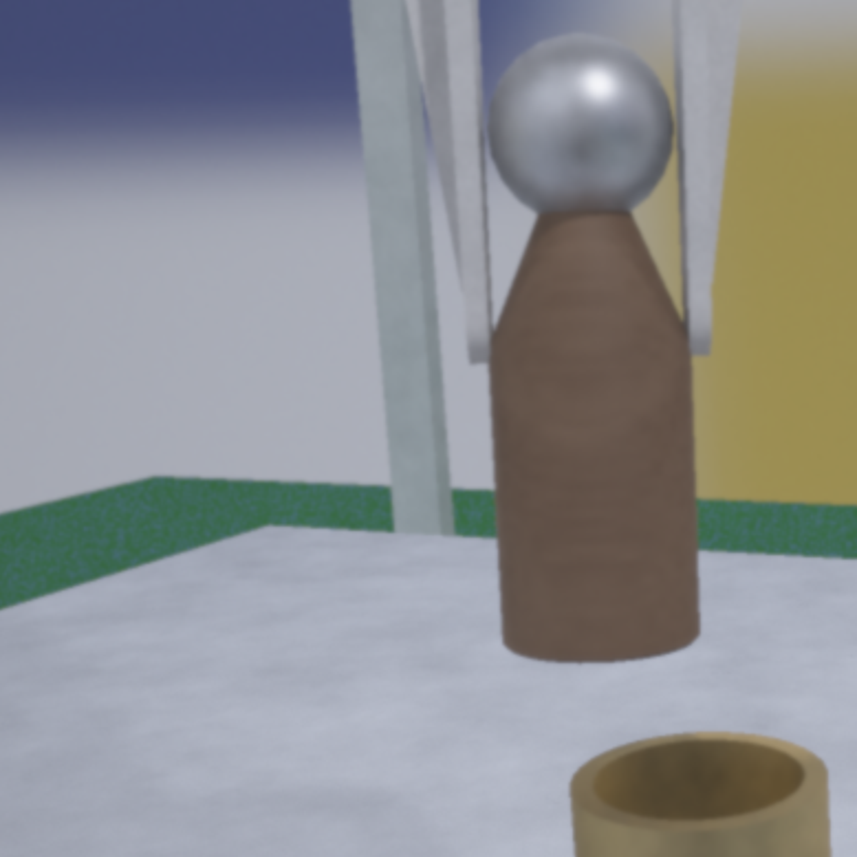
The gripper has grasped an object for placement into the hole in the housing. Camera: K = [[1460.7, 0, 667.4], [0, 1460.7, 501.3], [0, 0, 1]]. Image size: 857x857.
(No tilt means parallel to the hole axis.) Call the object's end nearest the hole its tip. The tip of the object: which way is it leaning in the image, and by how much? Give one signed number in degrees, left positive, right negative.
2°

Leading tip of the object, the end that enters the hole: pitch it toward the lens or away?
Away

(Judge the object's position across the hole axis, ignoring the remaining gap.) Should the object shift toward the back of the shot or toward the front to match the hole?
Toward the front

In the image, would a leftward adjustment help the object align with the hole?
No

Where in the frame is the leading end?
(601, 640)

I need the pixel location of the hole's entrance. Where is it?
(698, 777)

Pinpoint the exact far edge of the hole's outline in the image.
(693, 739)

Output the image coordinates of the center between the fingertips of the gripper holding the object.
(590, 359)

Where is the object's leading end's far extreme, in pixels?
(602, 619)

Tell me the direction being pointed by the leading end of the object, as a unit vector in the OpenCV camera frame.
[0.03, 0.99, 0.14]

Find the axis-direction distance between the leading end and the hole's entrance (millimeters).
14 mm

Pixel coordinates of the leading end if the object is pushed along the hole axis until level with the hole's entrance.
(609, 752)
